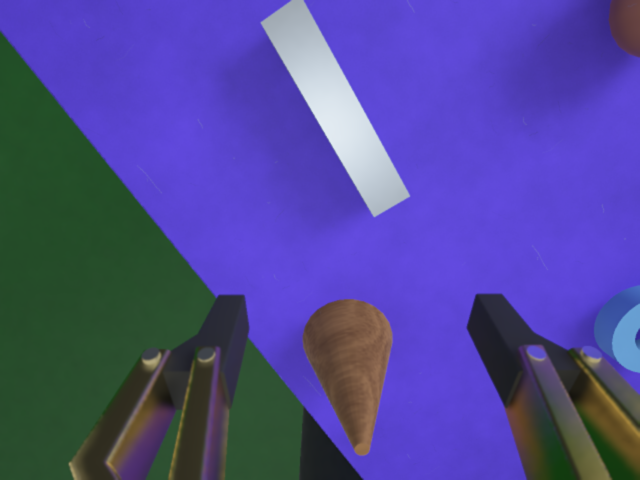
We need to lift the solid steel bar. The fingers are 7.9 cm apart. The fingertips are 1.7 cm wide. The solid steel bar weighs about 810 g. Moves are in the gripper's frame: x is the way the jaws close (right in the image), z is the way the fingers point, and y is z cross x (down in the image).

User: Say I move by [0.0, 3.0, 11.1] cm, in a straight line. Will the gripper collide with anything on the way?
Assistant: No
